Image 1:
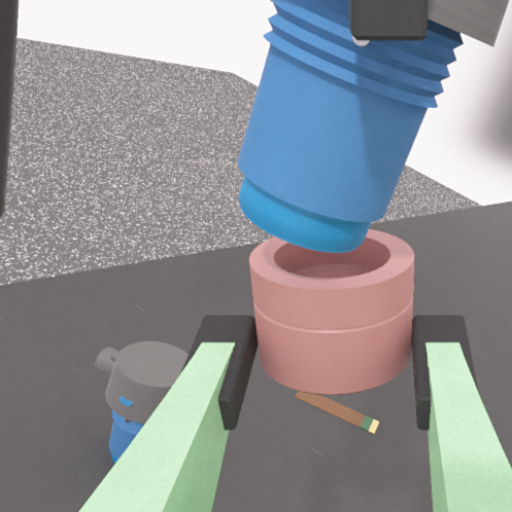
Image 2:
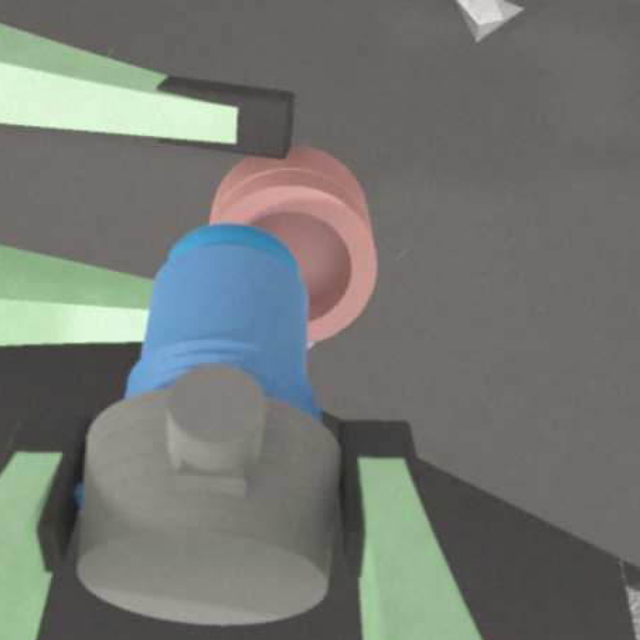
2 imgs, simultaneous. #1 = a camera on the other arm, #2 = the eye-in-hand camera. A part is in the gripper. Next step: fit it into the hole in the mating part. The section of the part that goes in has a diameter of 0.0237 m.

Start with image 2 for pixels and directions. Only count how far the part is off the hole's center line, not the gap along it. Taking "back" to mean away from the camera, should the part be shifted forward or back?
back
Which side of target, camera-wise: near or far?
Near.
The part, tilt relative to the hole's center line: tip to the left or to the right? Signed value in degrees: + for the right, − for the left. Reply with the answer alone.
0
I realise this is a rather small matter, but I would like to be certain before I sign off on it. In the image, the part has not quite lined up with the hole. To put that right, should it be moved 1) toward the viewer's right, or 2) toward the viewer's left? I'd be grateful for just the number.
1
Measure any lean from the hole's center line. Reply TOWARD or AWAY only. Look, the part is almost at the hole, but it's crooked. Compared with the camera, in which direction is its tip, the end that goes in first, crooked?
TOWARD
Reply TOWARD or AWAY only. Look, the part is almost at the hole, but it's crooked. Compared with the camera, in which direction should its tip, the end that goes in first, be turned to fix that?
AWAY
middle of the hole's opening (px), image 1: [332, 254]
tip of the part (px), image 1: [301, 221]
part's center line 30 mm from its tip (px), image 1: [358, 55]
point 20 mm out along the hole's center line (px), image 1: [328, 156]
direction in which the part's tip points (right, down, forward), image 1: [-0.36, 0.83, 0.43]
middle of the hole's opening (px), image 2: [289, 270]
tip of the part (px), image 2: [233, 269]
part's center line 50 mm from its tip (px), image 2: [208, 524]
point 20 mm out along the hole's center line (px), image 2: [289, 322]
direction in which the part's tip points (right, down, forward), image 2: [0.04, -0.84, 0.54]
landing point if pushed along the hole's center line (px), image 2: [236, 244]
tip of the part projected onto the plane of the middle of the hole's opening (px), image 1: [304, 274]
